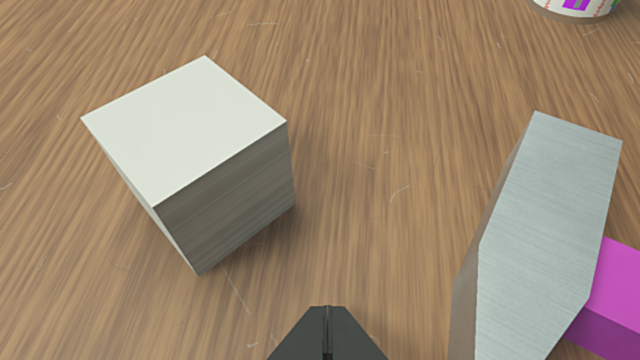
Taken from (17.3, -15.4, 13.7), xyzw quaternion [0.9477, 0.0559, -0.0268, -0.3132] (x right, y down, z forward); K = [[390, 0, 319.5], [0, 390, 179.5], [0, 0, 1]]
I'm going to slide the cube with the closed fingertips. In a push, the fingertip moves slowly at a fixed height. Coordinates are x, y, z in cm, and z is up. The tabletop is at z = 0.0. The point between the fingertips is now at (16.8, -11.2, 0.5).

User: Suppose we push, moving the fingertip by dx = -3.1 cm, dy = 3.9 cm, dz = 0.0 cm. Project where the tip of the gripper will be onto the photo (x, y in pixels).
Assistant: (261, 205)

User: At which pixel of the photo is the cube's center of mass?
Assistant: (201, 165)

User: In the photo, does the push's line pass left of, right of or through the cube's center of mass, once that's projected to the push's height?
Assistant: Right of it

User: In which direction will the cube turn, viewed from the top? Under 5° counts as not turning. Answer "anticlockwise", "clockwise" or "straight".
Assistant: anticlockwise
